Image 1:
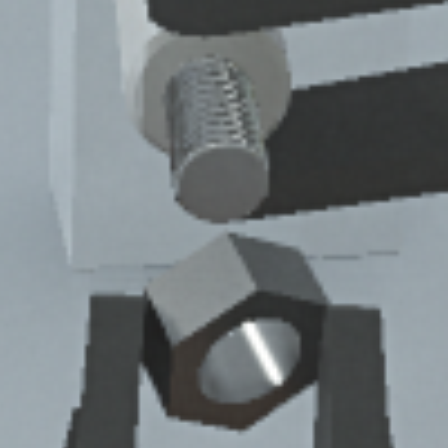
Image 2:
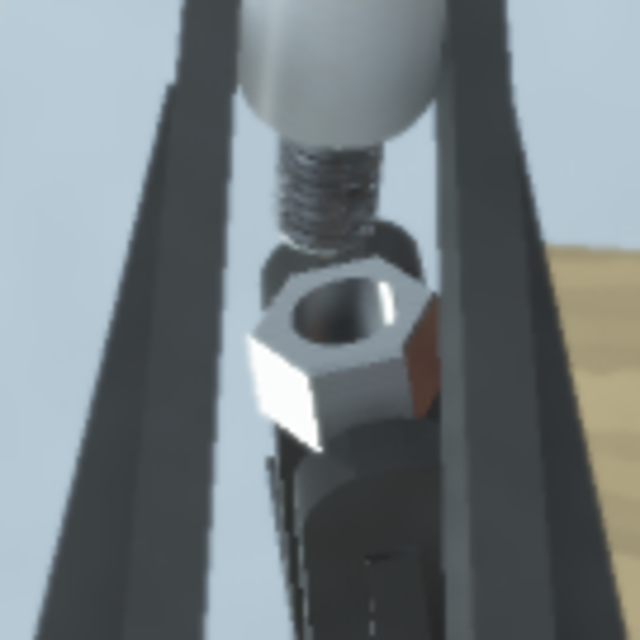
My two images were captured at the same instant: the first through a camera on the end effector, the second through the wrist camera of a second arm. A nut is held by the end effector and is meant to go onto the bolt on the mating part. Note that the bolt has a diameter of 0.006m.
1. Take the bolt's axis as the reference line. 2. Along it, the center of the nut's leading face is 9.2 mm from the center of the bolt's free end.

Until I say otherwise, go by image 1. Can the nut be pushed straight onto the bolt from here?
Not yet. Tilt the nut's rear end 15° left and 13° to the near side, pivoting on its leading end. Shift the nut 1.3 mm right and 1.6 mm to the near side. Then slide it straight on.
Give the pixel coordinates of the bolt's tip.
(223, 184)
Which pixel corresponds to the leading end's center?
(217, 299)
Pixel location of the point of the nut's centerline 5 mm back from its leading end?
(249, 360)
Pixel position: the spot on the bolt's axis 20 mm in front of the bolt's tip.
(254, 389)
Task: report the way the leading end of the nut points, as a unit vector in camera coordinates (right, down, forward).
[-0.40, -0.48, 0.79]
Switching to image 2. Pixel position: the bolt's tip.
(324, 215)
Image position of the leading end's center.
(344, 311)
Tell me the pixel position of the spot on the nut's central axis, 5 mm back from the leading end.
(356, 386)
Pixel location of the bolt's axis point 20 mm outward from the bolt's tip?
(304, 455)
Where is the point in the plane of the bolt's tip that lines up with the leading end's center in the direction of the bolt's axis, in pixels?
(354, 198)
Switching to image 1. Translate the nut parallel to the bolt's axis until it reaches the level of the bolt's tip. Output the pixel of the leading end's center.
(205, 210)
